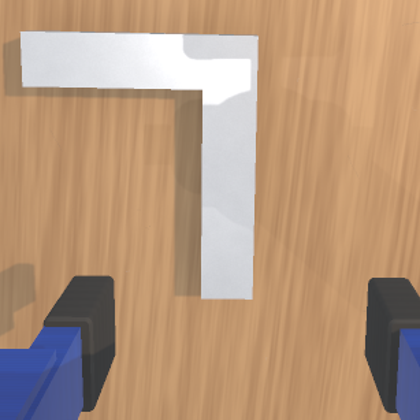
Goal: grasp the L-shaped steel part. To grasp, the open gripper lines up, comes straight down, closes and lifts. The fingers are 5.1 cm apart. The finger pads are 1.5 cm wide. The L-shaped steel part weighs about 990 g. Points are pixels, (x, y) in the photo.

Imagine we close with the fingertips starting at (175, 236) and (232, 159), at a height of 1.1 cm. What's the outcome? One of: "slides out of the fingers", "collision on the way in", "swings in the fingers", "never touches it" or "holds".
collision on the way in
